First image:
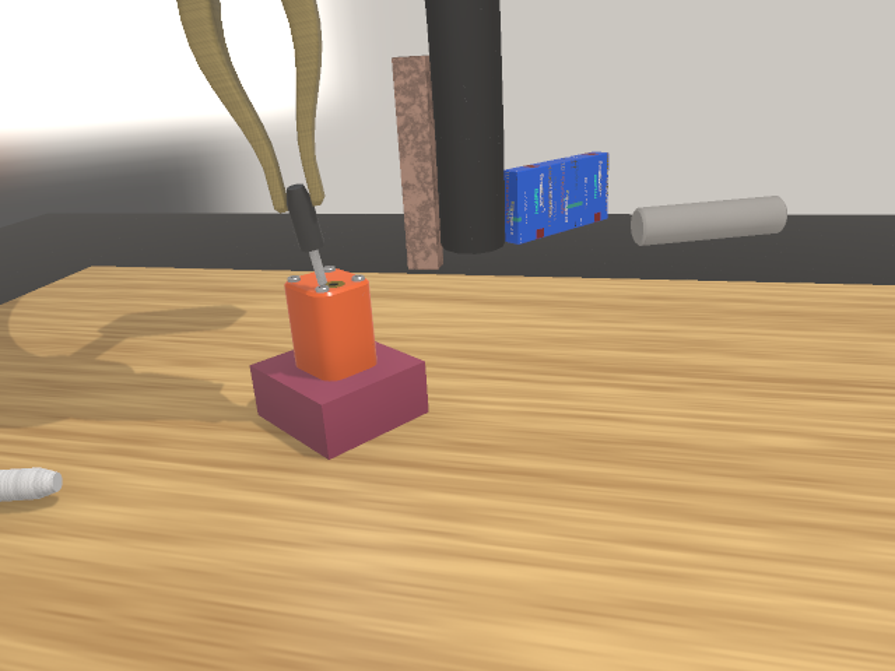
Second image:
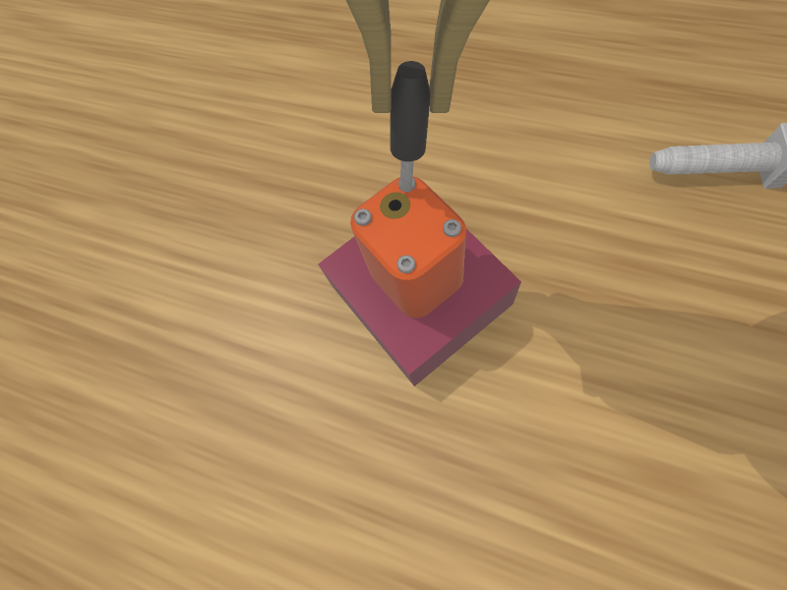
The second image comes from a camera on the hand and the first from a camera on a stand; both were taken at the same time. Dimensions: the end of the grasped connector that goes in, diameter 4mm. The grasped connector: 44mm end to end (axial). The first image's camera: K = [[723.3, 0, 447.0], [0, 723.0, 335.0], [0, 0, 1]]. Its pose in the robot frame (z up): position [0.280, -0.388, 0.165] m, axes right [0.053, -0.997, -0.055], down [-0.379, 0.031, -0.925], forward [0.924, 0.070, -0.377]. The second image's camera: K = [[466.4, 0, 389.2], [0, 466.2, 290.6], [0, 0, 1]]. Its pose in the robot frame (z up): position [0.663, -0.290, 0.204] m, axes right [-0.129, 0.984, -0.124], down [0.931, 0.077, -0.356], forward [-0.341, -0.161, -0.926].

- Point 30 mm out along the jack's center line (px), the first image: (325, 217)
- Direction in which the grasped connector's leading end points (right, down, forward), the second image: [0.00, 0.48, 0.88]
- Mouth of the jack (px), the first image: (333, 284)
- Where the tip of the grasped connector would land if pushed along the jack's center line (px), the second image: (406, 192)
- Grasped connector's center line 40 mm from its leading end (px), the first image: (298, 197)
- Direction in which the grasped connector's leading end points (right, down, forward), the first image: [0.17, 0.85, 0.50]
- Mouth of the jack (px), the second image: (395, 205)
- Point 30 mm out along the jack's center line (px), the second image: (382, 148)
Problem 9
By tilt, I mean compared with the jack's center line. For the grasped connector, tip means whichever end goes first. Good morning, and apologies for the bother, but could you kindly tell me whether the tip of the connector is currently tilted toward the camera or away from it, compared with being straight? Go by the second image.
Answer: Toward
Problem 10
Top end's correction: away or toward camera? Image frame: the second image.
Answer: toward
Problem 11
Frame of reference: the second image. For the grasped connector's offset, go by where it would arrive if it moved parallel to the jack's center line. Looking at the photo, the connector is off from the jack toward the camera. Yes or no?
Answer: No
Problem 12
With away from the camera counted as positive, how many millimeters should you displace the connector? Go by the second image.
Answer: -4 mm
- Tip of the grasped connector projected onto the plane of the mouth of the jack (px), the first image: (323, 288)
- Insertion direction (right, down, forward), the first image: [0.06, 0.92, 0.38]
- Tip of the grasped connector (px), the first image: (323, 284)
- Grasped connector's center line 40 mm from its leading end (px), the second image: (410, 85)
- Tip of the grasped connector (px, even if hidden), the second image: (406, 188)
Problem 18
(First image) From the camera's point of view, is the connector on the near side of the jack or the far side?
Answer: The near side.
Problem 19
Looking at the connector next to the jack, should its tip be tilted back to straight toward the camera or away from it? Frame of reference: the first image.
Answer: Its tip should be tilted back toward the camera.
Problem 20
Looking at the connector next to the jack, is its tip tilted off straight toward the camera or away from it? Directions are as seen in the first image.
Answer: Its tip is tilted off away from the camera.
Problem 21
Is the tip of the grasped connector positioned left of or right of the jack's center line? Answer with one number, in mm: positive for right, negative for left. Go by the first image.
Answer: -4
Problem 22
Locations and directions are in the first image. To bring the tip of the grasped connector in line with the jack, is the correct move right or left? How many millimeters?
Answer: Right, 4 mm
